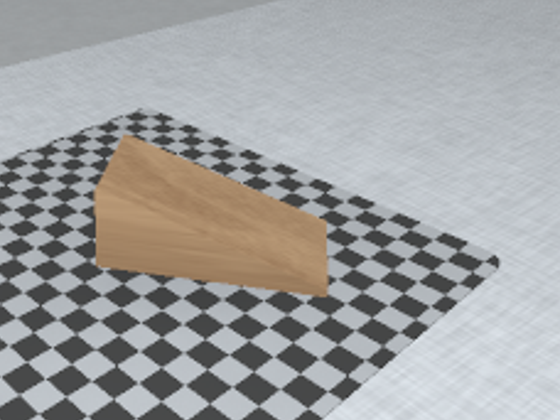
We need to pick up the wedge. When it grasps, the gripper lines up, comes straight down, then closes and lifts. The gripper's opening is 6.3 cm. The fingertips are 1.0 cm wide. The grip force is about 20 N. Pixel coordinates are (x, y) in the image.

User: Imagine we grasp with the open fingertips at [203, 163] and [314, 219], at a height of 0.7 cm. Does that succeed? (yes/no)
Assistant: no
